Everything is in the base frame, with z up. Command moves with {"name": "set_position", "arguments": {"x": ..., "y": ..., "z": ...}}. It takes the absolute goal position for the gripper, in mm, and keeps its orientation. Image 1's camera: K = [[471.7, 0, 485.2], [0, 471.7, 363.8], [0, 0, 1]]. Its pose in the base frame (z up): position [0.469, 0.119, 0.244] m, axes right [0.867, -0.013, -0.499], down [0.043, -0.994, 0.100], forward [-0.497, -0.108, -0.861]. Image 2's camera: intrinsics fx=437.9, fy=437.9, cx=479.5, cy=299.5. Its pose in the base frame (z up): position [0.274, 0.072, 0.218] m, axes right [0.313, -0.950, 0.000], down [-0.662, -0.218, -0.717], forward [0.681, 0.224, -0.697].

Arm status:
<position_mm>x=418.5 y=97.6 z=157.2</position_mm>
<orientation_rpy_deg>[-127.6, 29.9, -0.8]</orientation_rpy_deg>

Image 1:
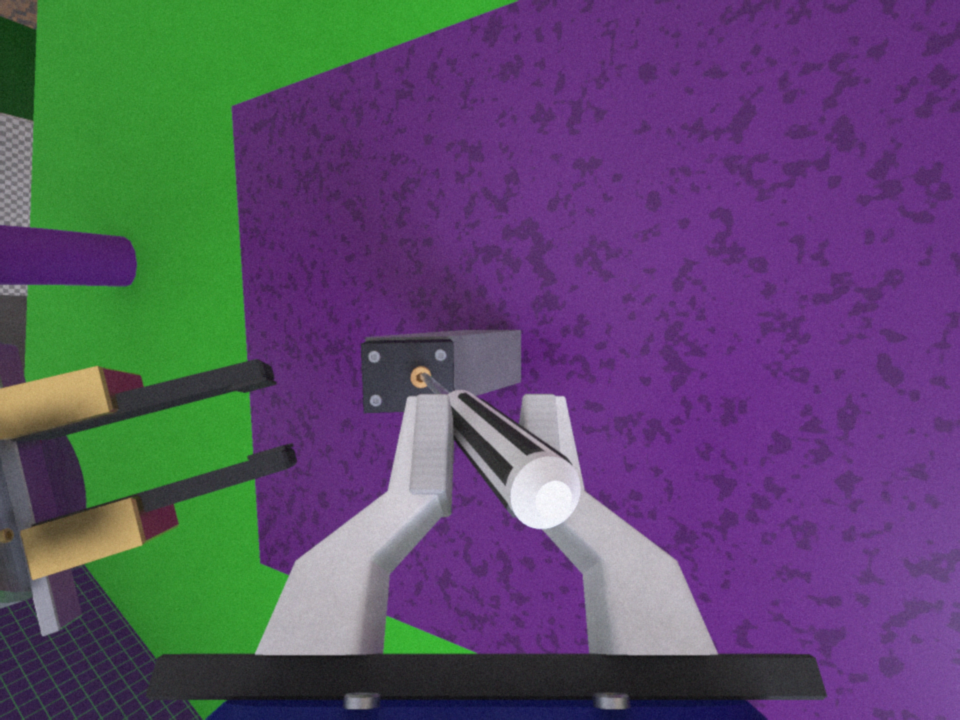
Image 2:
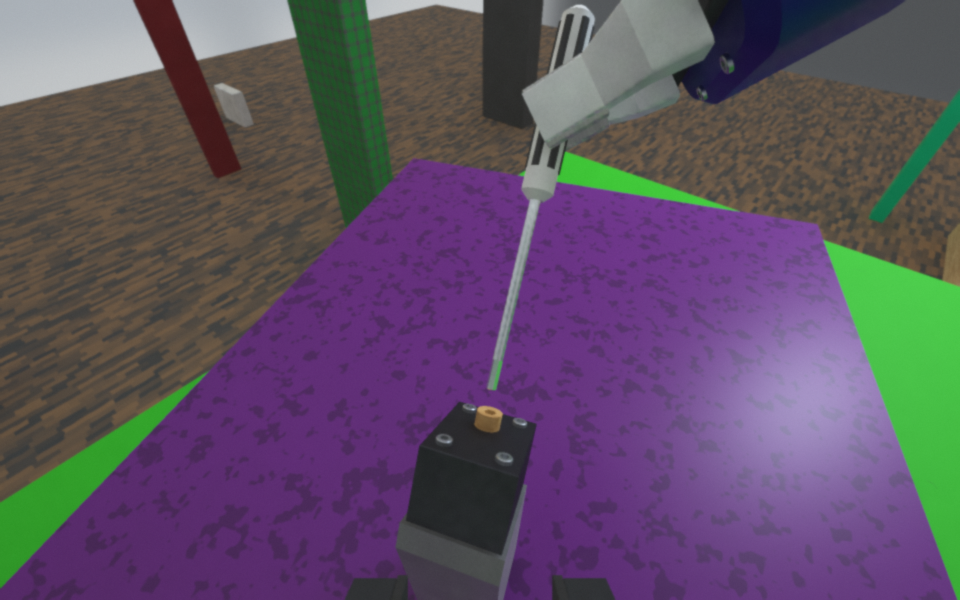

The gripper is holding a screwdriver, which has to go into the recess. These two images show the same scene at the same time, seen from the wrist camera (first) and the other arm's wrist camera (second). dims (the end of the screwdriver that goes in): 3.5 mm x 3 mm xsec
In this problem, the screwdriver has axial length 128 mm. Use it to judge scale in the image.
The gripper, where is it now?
x=418.5 y=97.6 z=157.2
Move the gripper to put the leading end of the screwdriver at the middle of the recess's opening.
{"name": "set_position", "arguments": {"x": 413.1, "y": 96.1, "z": 152.4}}
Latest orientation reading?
[-127.6, 29.9, -0.8]
